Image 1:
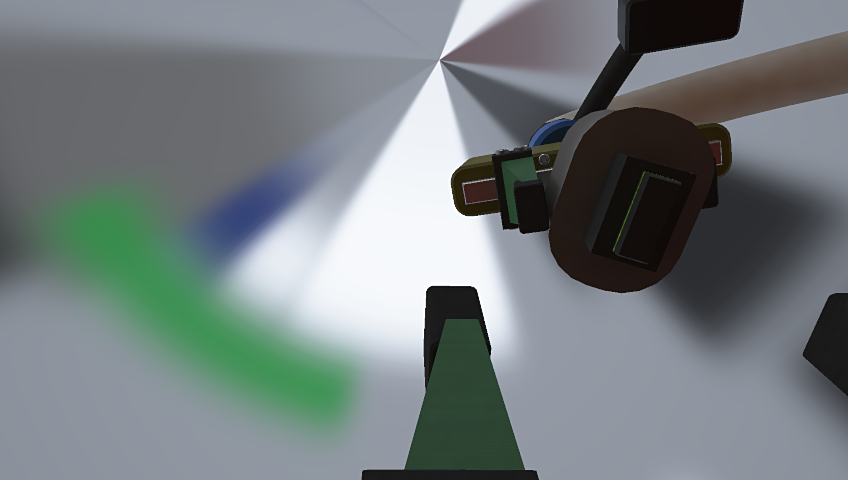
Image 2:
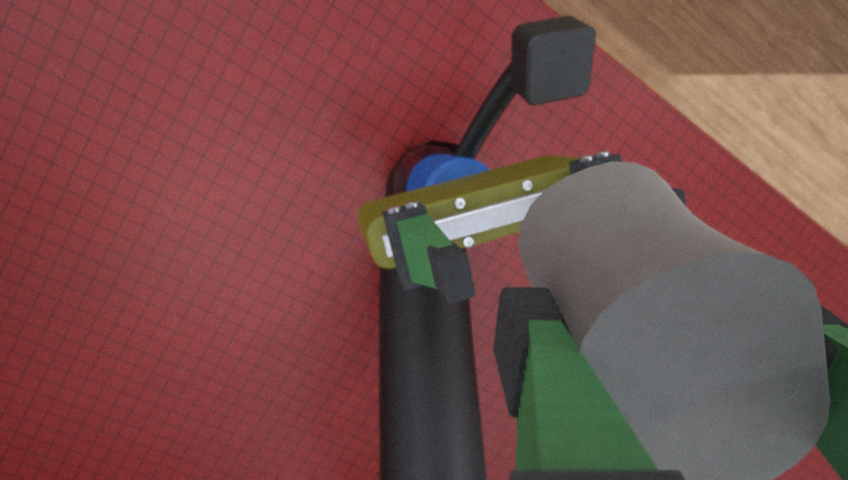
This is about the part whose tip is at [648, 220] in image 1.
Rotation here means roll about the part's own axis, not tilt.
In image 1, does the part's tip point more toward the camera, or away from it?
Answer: Toward

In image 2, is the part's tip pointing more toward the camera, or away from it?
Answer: Away

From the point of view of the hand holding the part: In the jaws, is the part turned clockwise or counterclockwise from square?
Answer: Counterclockwise

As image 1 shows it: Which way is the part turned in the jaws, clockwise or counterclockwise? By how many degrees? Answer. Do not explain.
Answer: 26 degrees clockwise
